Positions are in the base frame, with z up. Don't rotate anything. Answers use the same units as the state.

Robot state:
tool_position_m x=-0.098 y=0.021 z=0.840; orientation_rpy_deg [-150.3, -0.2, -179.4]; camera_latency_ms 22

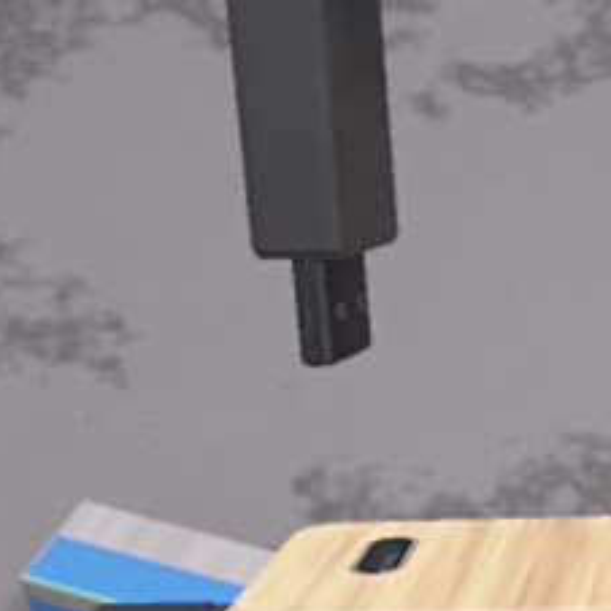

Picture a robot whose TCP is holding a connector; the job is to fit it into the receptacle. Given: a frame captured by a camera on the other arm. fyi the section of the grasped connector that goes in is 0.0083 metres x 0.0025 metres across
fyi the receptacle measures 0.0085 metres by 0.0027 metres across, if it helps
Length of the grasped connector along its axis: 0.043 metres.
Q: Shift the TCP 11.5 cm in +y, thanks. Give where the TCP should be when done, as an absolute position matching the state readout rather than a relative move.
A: x=-0.098 y=0.136 z=0.840
